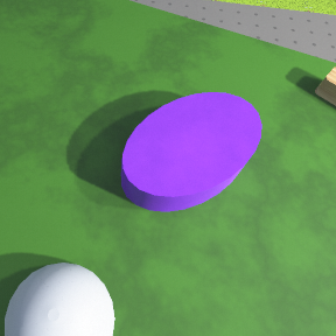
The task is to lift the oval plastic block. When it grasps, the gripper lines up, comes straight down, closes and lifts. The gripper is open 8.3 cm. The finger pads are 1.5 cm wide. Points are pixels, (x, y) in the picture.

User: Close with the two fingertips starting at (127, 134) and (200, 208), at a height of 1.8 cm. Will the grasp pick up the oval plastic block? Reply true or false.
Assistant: true
